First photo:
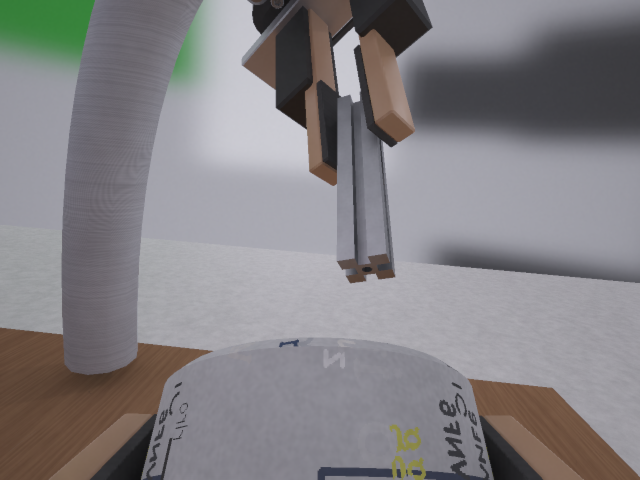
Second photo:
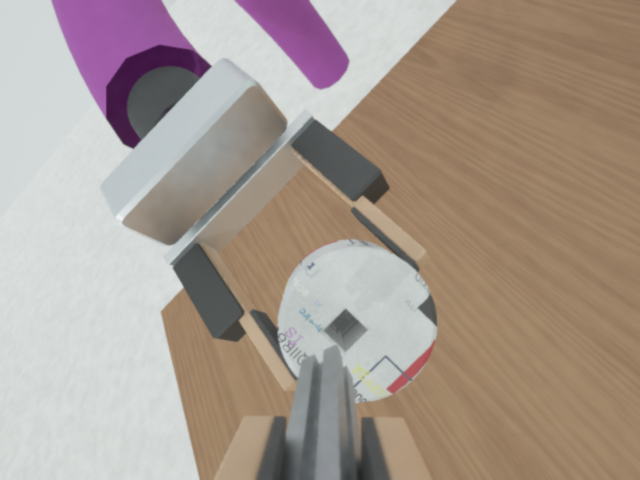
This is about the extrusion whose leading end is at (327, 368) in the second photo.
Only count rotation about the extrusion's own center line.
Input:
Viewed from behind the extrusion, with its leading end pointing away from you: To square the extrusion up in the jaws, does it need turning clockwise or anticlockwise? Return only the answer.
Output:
Clockwise

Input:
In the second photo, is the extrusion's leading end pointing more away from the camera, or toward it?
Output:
Away

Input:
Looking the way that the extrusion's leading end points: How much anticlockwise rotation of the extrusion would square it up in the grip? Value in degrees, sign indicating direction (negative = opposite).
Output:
-26
